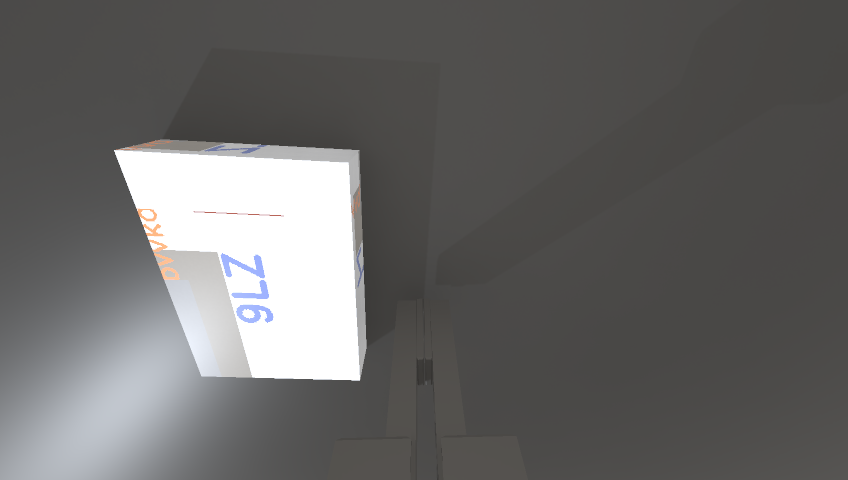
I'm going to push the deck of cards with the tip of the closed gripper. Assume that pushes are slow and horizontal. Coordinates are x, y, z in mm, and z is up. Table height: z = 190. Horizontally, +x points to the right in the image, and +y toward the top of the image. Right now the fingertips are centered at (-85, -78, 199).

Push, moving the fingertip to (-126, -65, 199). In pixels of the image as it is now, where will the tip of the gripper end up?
(308, 283)

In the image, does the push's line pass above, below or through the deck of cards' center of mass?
Through it

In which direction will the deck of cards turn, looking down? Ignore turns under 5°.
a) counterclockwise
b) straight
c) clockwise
b

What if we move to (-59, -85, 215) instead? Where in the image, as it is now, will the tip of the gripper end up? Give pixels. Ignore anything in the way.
(502, 358)

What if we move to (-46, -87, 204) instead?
(527, 336)

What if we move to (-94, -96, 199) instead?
(401, 346)
